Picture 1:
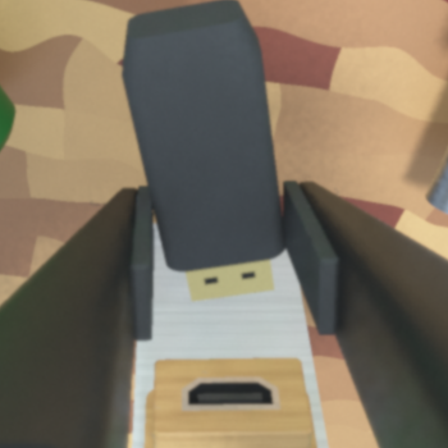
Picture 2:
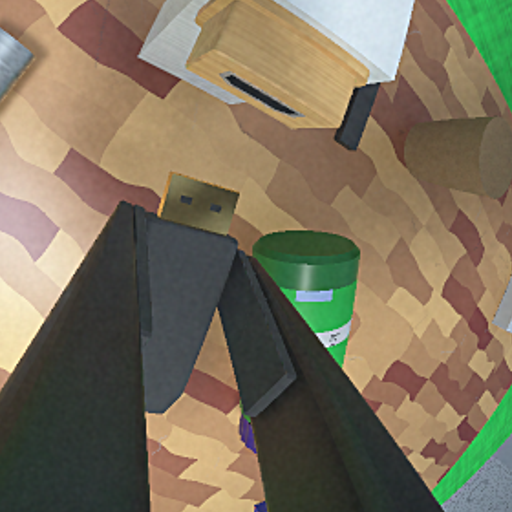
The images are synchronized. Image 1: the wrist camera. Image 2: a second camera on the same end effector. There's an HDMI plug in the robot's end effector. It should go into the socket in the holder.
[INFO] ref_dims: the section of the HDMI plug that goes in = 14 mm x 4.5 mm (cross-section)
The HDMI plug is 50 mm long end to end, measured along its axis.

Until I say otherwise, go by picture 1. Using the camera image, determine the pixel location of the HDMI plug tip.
[232, 287]
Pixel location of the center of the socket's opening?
[229, 393]
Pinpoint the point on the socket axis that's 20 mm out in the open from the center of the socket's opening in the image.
[231, 309]
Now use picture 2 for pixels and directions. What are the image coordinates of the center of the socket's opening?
[260, 95]
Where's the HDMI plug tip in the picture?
[204, 181]
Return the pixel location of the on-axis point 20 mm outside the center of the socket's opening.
[215, 197]
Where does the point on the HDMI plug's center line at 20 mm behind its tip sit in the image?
[173, 277]
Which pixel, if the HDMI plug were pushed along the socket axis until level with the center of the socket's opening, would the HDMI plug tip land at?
[241, 97]
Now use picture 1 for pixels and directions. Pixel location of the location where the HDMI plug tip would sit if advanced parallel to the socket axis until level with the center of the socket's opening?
[230, 362]
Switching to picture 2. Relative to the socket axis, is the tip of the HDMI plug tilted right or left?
Left
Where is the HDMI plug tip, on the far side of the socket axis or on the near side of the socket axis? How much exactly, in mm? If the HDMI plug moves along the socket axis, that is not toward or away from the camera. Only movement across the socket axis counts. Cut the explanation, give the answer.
7 mm to the far side
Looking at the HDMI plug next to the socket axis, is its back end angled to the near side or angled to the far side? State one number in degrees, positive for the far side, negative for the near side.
3.0
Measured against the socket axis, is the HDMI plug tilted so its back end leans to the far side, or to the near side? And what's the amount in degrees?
3.0° to the far side
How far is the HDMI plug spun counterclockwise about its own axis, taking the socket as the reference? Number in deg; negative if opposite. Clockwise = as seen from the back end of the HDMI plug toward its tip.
1.2
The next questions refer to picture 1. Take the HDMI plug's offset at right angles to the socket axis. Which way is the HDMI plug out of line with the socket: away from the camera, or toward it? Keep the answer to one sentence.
It is out of line away from the camera.
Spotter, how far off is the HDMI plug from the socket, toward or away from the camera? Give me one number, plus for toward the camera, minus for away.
-7 mm
